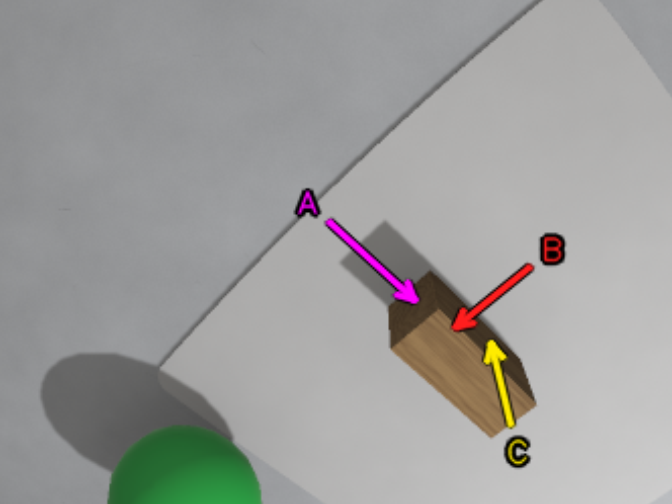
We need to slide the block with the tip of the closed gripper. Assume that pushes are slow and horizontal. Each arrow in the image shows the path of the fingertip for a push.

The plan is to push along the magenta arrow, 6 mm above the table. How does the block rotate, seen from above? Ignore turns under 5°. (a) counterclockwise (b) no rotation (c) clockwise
b
